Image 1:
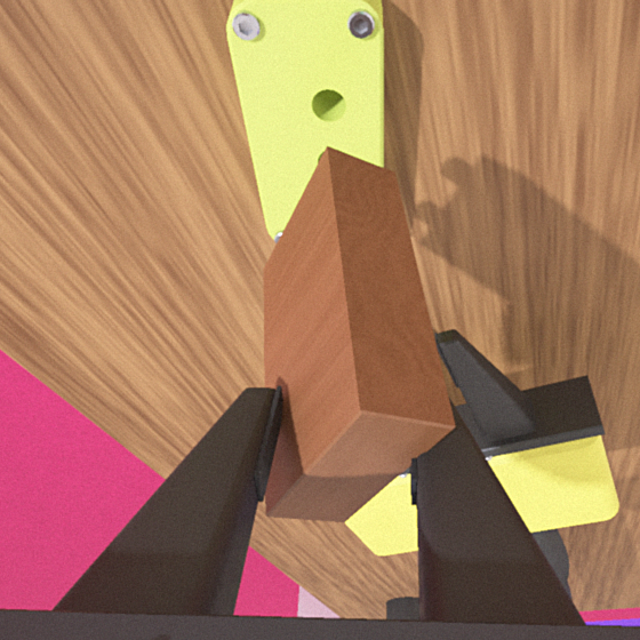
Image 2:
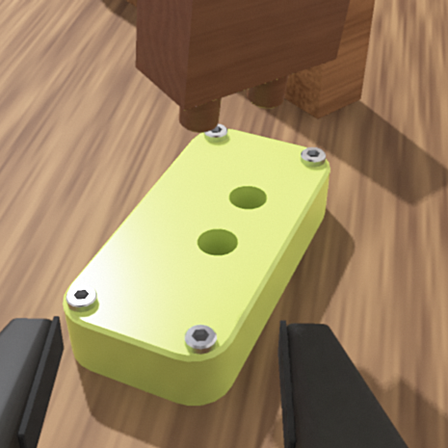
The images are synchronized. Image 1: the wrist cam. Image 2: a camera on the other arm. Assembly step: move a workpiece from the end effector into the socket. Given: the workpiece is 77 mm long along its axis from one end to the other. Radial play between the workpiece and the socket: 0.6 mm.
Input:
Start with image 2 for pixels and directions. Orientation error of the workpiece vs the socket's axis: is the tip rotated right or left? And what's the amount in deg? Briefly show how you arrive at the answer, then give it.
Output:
Tip at (232, 110)
20 mm back along its center line: (244, 24)
If it were straight, that would be at (233, 22)
The difference has a component of 10.5 px right
At about 5.12 px/mm, that's 10.5 / 5.12 = 2.1 mm
Its tail end leans asin(2.1 / 20) = 6° that way, so its tip points left
Answer: 6 deg left
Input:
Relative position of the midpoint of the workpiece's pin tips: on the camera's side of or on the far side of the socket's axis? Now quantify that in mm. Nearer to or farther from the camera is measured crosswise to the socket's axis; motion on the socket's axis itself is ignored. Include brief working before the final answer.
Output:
Image 2: tip at (232, 110), socket at (233, 218)
Image 1: tip at (321, 193), socket at (331, 135)
Let g be the gap along the axis, d the offset away from image 2's camera, and s the offset to the right in image 2
s ≈ -0.5 mm
In image 2 it looks 23.1 mm out along the axis: 0.77 g + 0.64 d = 23.1
In image 1 it looks 13.9 mm out along the axis: 0.54 g - 0.73 d - 0.42 s = 13.9
Solving: g = 28.2 mm, d = 2.1 mm
Answer: 2.1 mm to the far side
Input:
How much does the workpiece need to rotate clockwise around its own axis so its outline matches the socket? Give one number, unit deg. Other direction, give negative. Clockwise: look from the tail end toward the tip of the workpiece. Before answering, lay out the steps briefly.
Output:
Across its tip, its midline runs from (182, 128) to (278, 94)
Matched to the socket, that would run from (206, 142) to (255, 82)
So it's rolled about 29° clockwise
Answer: -29
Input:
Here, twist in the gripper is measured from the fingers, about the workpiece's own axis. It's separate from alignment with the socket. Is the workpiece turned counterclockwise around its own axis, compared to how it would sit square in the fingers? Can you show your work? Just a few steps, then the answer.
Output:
Across its tip, its midline runs from (182, 128) to (278, 94)
Square in the fingers, that would run from (206, 142) to (255, 82)
So it's rolled about 29° clockwise
Answer: No
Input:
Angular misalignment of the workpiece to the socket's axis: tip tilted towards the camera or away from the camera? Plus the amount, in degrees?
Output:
2 deg away
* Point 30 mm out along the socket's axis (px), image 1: (327, 203)
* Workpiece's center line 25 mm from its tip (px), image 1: (329, 263)
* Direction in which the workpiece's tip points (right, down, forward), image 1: [-0.13, -0.79, 0.61]
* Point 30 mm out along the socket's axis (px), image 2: (234, 108)
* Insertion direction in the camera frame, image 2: [0.01, 0.73, 0.68]
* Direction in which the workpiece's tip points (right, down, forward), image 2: [-0.09, 0.70, 0.71]
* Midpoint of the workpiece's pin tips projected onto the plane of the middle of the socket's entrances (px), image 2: (231, 213)
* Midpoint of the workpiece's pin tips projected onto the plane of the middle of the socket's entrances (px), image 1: (326, 129)
